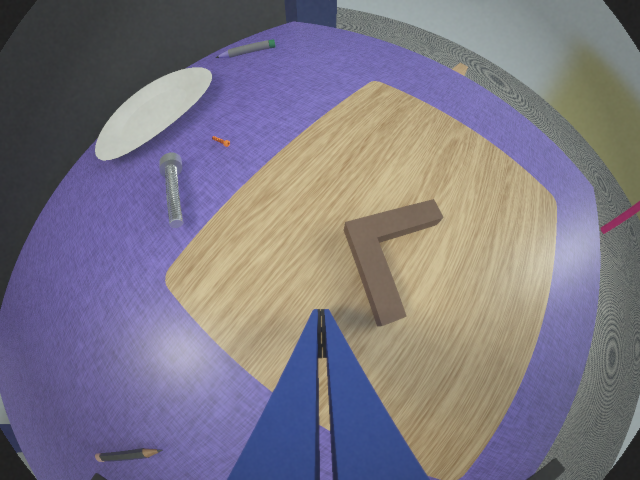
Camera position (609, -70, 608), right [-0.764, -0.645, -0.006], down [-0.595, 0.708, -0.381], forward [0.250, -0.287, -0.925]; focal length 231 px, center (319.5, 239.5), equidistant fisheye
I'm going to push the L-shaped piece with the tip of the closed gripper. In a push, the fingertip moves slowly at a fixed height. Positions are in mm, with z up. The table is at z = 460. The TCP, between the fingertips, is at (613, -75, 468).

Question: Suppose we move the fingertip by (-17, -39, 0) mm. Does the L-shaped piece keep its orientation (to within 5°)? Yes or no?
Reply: No
